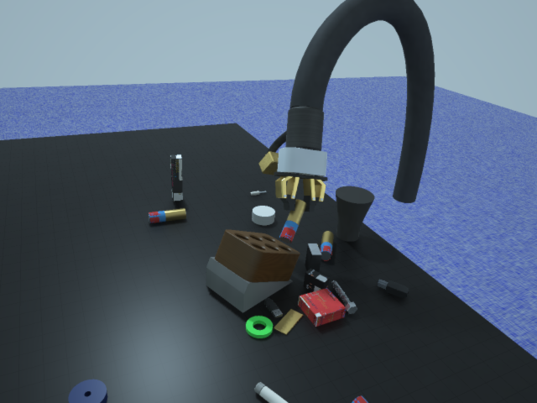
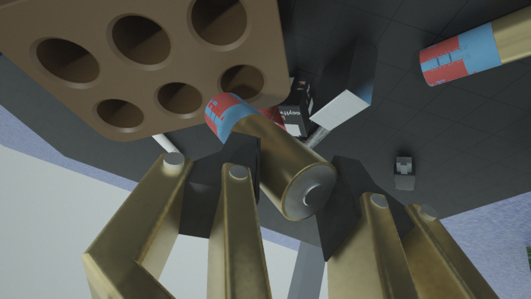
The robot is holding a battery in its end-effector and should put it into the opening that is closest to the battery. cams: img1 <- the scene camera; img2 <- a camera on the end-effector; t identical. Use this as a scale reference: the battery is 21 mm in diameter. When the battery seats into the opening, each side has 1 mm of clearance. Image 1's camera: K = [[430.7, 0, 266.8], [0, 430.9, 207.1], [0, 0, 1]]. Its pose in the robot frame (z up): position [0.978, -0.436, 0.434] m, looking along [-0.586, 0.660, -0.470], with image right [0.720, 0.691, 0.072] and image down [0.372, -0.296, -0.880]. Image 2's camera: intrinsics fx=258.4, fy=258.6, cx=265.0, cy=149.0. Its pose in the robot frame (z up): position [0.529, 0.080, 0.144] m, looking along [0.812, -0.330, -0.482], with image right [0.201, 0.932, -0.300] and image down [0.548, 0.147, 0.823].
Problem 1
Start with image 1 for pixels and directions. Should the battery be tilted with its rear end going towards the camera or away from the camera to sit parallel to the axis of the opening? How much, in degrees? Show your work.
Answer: If it were straight, the battery would be seen about 79° from end-on
It's seen about 110° from end-on
Its rear end leans 110 - 79 = 31° away from the camera, so its tip points towards the camera
=> Towards, 31°

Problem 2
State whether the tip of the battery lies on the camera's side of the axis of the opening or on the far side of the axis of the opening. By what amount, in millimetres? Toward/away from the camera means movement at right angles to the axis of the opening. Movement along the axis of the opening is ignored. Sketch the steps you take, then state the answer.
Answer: Image 1: tip at (285, 240), opening at (285, 248)
Image 2: tip at (225, 112), opening at (242, 85)
Let g be the gap along the axis, d the offset away from image 1's camera, and s the offset to the right in image 1
s ≈ -4.4 mm
In image 1 it looks 12.0 mm out along the axis: 0.98 g + 0.21 d = 12.0
In image 2 it looks -10.4 mm across the axis (right is positive): 0.74 d + 0.68 s = -10.4
Solving: g = 14.4 mm, d = -10.0 mm
=> Camera's side, 10.0 mm

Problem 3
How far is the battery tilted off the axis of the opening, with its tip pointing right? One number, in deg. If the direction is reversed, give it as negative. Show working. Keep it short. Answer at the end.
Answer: Tip at (285, 240)
50 mm back along its center line: (296, 213)
If it were straight, that would be at (297, 210)
The difference has a component of 0.2 px right
At about 0.63 px/mm, that's 0.2 / 0.63 = 0.3 mm
Its rear end leans asin(0.3 / 50) = 0° that way
=> 0
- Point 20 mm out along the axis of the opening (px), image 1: (289, 236)
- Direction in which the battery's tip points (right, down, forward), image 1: [-0.38, 0.84, -0.39]
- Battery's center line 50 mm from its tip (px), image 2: (276, 160)
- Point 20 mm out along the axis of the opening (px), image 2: (246, 113)
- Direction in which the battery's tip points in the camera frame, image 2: [-0.48, -0.45, 0.75]
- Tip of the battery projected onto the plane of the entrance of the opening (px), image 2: (223, 93)
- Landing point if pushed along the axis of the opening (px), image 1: (282, 248)
